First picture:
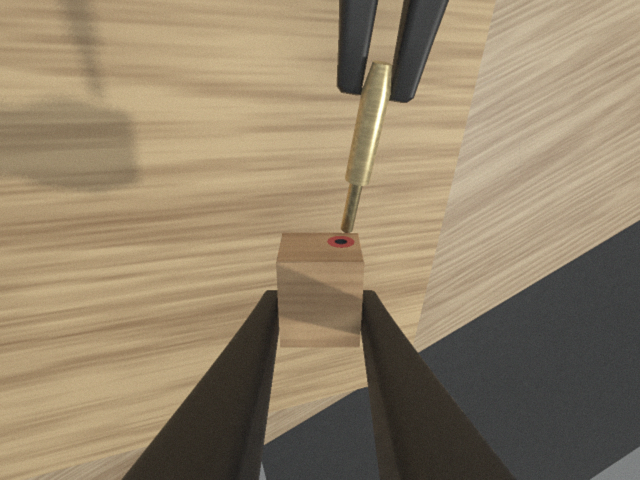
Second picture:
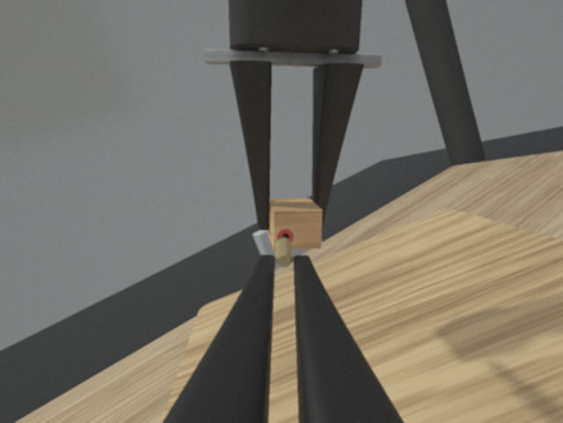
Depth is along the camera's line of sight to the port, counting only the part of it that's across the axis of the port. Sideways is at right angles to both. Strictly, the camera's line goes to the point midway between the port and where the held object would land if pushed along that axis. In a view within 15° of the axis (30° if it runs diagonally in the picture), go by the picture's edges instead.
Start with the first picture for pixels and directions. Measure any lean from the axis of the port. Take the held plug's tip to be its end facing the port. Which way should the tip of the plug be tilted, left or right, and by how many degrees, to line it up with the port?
Right, 9 degrees
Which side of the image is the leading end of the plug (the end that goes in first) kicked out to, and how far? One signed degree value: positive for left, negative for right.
9°
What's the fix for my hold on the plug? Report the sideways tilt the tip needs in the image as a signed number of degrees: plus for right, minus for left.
9°
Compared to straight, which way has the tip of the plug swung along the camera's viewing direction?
Away from the camera
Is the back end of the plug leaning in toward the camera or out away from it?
toward
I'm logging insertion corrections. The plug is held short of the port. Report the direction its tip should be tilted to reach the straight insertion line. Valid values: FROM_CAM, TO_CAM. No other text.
TO_CAM
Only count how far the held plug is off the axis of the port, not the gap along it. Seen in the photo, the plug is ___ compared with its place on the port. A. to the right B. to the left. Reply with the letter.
A
